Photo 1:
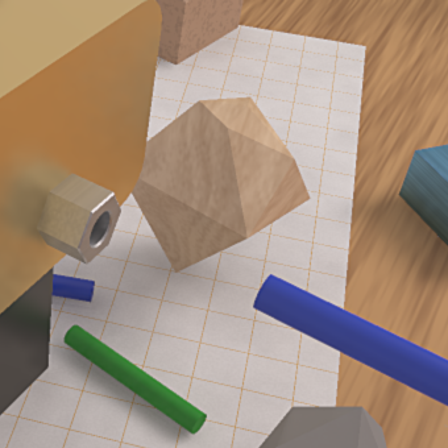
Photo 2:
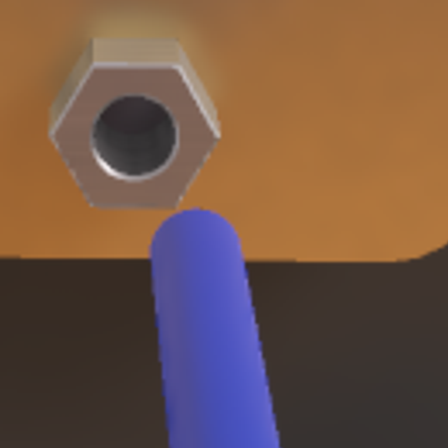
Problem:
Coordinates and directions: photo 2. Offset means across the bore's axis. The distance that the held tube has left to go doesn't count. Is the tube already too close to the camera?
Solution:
No
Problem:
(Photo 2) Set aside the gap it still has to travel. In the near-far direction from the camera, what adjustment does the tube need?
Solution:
Move it nearer the camera.
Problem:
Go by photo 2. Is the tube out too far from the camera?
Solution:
Yes
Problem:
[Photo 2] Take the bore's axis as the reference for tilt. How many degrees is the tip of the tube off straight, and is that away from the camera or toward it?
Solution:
2°, toward the camera
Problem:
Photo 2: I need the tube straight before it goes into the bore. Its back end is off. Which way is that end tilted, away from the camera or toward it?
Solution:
Away from the camera.
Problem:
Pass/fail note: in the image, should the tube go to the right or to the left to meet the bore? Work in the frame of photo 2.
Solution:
To the left
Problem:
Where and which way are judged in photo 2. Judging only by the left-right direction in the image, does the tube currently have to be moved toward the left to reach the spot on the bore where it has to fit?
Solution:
Yes
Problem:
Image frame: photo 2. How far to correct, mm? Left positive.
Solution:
5 mm
